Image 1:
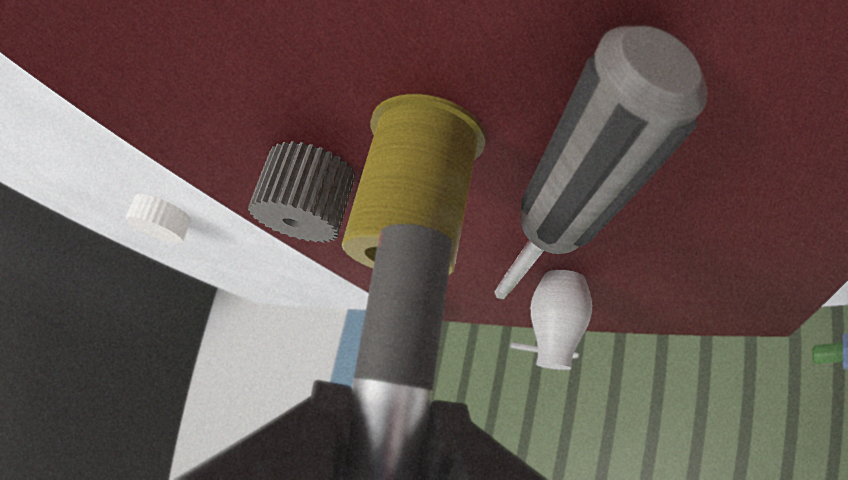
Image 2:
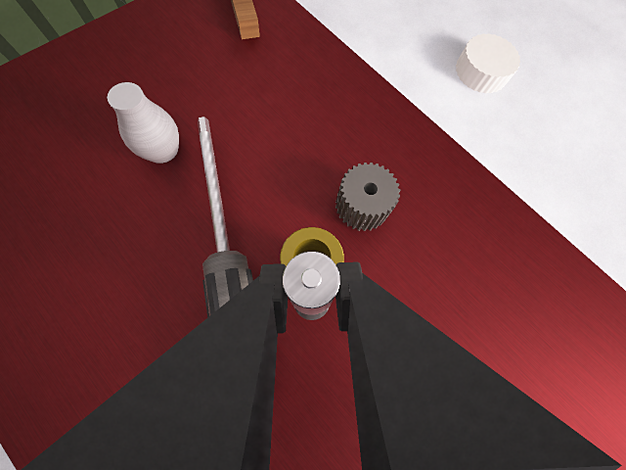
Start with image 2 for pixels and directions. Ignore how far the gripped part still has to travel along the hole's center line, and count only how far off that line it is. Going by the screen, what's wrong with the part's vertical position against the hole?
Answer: It's low
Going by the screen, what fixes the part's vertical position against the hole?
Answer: Bring it higher
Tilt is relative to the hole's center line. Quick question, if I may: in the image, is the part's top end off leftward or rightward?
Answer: It is off 3° leftward.
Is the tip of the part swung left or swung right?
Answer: It's swung right.
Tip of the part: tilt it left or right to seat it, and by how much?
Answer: Left by 3°
